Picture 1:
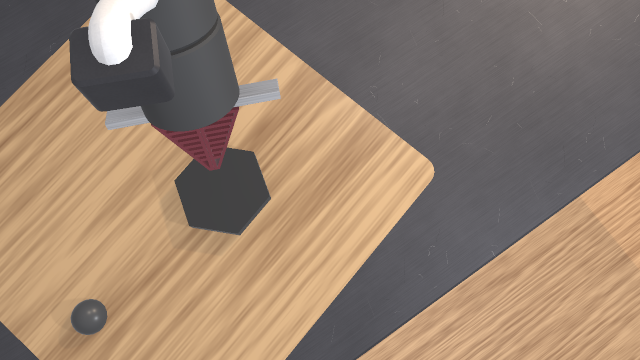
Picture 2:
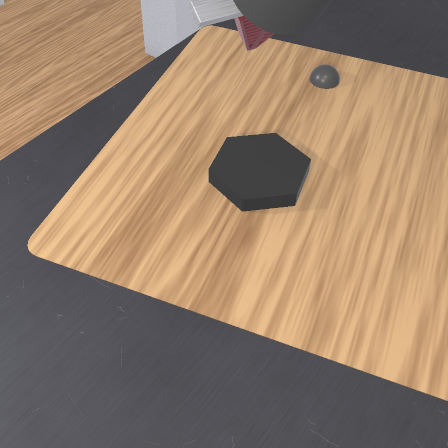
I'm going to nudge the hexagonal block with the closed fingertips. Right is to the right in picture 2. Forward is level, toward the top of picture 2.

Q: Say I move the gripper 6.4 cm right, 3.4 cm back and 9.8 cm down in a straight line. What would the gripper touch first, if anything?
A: Nothing
